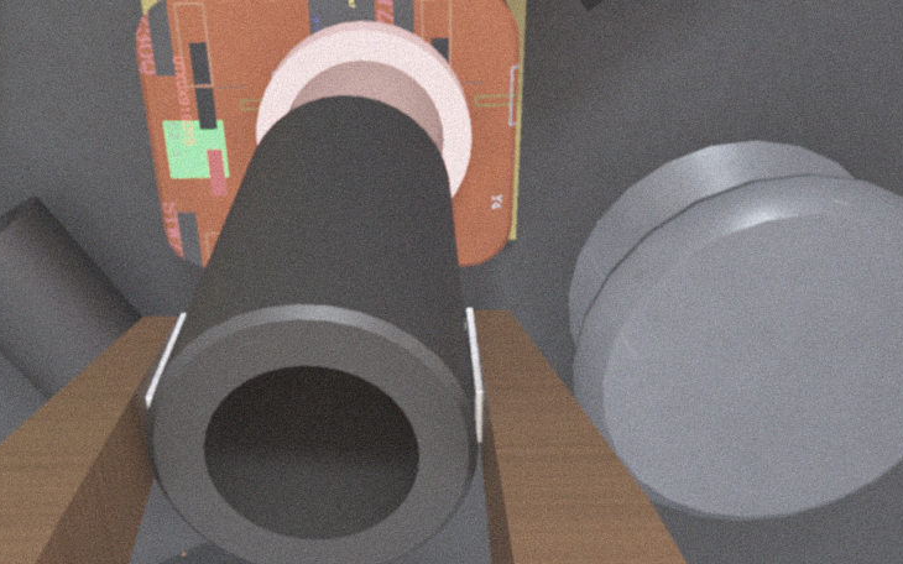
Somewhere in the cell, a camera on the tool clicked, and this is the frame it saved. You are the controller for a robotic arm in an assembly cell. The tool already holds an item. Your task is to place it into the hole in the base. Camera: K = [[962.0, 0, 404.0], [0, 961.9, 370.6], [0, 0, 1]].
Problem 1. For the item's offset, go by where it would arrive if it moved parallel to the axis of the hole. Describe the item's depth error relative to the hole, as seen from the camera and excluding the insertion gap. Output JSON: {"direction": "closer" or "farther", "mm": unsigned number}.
{"direction": "closer", "mm": 8.9}
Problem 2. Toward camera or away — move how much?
8.9 mm away from the camera.
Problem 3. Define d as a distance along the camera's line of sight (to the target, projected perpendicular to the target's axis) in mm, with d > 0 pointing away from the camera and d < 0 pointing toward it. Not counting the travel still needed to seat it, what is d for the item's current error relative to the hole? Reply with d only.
-8.9
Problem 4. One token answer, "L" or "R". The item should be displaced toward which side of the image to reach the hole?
R
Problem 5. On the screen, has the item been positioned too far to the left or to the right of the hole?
It has been positioned too far to the left.
